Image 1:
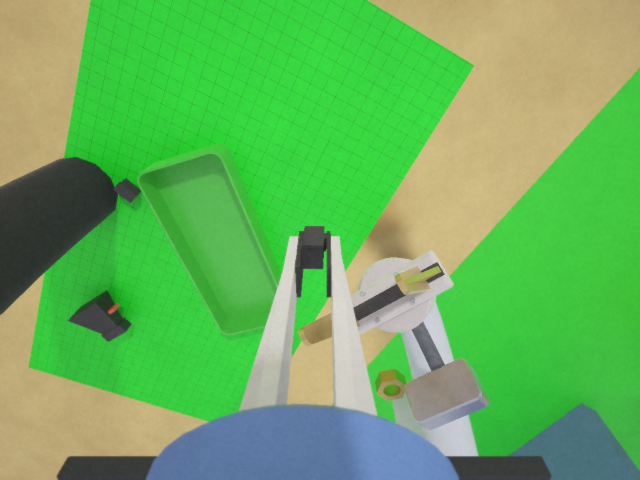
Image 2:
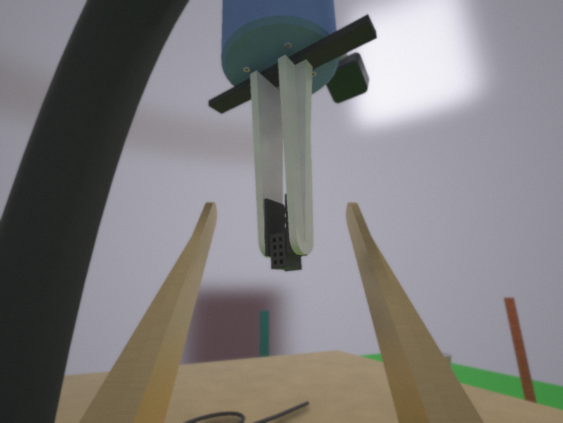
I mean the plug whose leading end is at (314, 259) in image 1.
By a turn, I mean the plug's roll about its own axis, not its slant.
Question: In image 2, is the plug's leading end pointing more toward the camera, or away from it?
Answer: Toward
